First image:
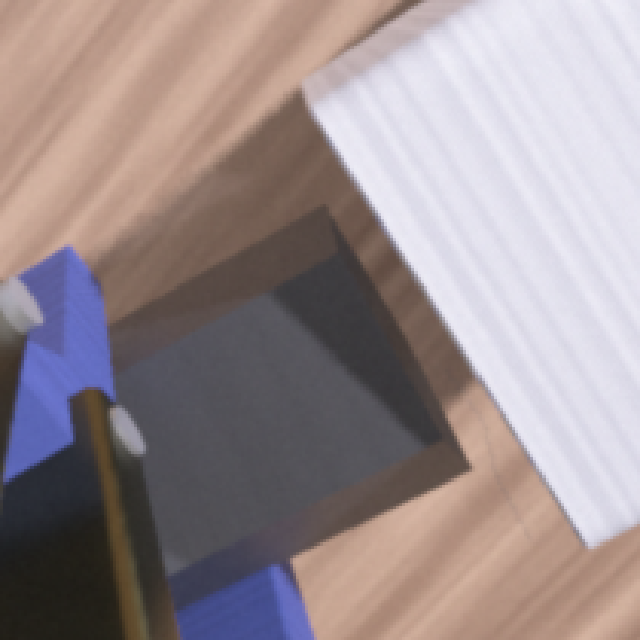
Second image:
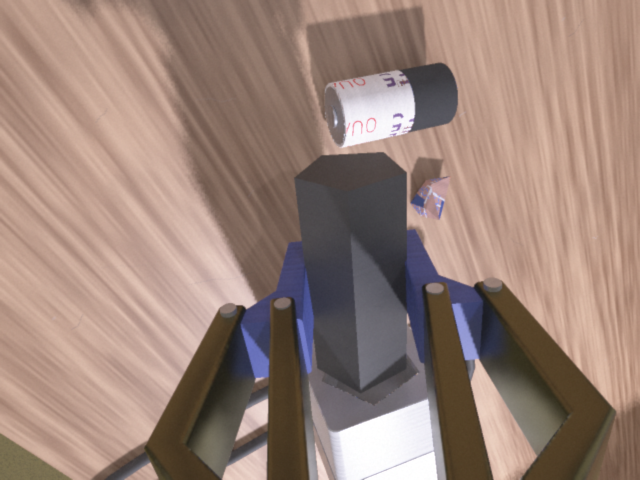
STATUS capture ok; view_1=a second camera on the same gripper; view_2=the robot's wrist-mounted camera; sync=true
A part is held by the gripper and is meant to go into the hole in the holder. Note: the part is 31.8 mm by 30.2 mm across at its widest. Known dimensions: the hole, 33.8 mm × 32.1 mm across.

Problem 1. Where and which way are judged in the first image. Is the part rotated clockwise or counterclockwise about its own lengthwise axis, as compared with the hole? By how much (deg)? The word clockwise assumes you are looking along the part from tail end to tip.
clockwise, 6 deg
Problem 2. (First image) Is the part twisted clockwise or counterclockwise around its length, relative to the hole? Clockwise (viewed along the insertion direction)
clockwise
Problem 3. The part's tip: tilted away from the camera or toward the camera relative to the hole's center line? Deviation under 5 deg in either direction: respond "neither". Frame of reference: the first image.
neither
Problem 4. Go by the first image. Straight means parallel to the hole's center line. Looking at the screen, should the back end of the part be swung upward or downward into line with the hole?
downward
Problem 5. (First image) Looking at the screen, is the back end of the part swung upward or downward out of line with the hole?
upward
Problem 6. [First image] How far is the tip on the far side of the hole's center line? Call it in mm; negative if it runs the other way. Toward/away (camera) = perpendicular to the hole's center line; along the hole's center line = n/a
0
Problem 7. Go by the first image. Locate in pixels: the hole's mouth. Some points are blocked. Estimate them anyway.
(425, 289)
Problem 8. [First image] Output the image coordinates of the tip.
(396, 338)
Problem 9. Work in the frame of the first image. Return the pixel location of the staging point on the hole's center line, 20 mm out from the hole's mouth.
(253, 390)
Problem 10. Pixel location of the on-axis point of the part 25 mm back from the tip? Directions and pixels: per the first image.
(182, 450)
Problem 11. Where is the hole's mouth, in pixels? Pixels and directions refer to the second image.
(368, 364)
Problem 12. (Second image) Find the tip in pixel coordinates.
(361, 358)
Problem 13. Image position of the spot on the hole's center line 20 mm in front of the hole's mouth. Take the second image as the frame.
(365, 323)
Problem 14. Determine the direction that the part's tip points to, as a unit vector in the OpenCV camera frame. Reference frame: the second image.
[0.09, 0.87, 0.48]
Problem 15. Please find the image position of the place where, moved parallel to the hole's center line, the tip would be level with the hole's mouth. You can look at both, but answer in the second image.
(362, 367)
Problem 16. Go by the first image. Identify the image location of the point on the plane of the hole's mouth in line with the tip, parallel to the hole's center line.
(440, 313)
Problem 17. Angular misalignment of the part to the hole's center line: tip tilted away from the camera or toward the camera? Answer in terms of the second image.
toward
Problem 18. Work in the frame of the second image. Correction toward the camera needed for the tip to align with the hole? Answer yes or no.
no
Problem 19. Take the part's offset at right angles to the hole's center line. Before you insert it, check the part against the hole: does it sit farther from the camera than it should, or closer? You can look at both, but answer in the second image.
Closer
